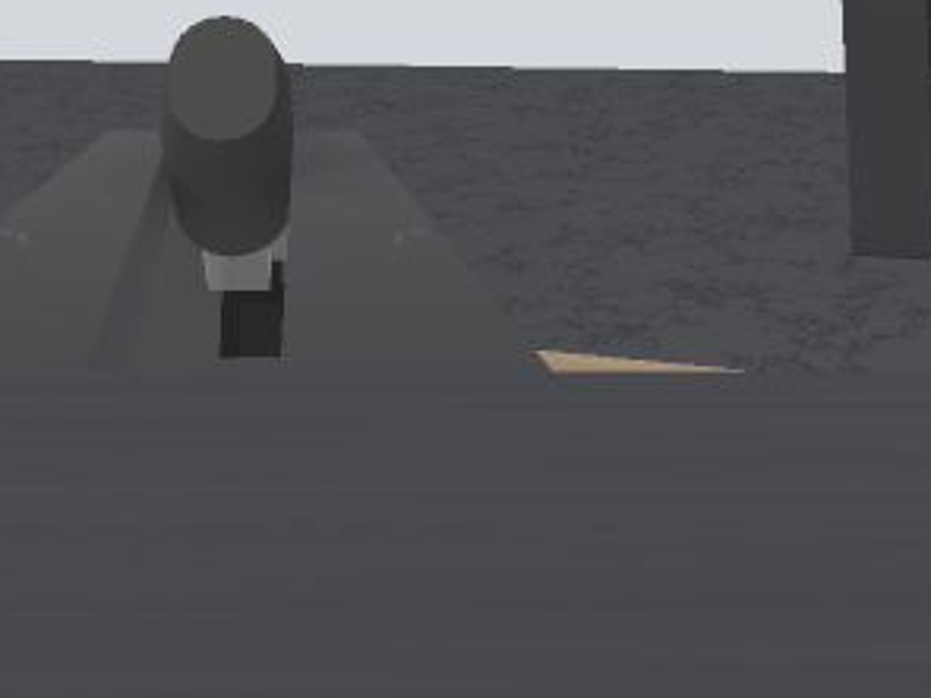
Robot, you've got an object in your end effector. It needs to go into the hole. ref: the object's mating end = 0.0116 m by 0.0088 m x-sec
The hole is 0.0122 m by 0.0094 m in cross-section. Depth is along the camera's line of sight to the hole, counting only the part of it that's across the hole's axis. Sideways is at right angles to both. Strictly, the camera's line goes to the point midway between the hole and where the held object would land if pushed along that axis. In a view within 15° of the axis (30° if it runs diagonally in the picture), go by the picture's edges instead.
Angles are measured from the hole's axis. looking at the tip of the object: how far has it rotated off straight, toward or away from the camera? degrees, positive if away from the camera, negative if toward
+4.6°

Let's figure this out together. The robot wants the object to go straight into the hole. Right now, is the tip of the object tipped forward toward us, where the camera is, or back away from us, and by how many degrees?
Back away from us, 4.6 degrees.

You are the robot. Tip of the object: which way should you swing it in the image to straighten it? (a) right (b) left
a

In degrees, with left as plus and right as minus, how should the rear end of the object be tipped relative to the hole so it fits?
+4.6°

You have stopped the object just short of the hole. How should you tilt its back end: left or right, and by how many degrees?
Left, 4.6°

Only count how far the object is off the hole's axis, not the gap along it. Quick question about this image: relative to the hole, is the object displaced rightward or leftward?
It's displaced rightward.

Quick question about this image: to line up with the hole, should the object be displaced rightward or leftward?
It should be displaced leftward.
